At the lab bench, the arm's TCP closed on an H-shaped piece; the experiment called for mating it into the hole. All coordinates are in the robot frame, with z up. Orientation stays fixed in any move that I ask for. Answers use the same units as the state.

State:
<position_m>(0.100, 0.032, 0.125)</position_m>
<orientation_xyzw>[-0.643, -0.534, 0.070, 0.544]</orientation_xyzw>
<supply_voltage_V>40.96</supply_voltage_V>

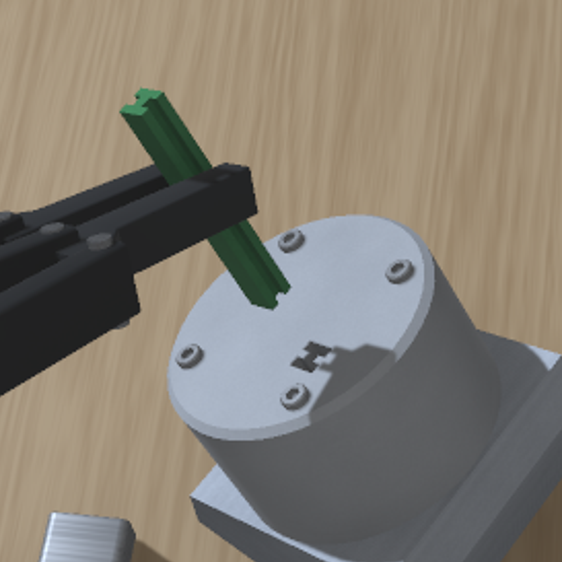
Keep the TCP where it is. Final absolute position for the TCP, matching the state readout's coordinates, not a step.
(0.100, 0.032, 0.125)
